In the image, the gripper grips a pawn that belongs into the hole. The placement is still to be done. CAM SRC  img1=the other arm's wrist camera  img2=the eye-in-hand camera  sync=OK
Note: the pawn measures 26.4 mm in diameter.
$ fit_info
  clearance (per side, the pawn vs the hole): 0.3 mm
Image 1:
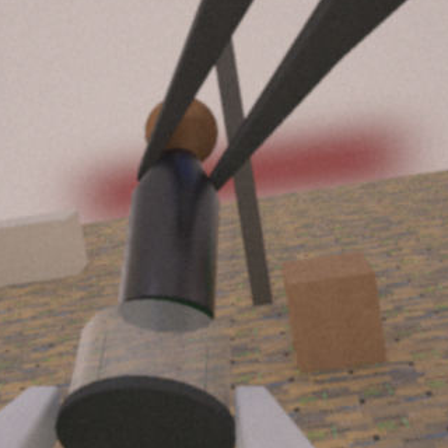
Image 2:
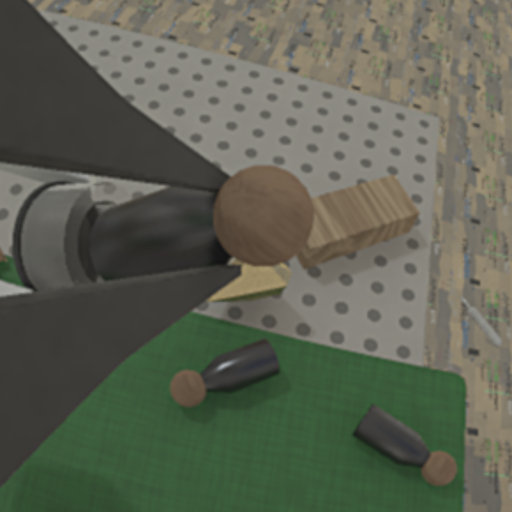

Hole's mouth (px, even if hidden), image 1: (155, 348)
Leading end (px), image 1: (165, 316)
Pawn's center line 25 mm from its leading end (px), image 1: (172, 233)
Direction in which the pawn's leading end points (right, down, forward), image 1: [-0.06, 0.82, -0.57]
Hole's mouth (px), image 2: (107, 244)
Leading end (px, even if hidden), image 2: (125, 248)
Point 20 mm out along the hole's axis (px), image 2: (154, 244)
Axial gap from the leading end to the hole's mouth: 9.6 mm
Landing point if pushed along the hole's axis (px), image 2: (103, 247)
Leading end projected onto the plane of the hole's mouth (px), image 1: (162, 346)
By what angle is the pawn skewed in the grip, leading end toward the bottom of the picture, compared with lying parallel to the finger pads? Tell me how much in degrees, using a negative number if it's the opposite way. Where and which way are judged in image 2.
8
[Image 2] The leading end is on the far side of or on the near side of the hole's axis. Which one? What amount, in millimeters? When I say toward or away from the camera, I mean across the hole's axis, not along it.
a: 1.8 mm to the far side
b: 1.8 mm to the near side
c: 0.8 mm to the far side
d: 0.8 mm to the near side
b
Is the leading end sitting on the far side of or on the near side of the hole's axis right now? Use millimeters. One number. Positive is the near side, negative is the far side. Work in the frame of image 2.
1.8
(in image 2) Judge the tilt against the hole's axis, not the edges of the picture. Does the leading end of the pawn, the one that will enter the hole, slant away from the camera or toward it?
away
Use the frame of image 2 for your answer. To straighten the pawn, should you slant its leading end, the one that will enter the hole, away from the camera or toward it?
toward
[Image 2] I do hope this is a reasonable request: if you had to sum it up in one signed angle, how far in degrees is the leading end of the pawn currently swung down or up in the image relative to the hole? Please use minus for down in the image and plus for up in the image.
-7°
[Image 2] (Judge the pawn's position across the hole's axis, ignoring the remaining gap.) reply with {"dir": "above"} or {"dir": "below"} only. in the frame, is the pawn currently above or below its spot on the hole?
{"dir": "below"}
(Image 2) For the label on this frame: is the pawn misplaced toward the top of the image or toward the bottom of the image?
Bottom
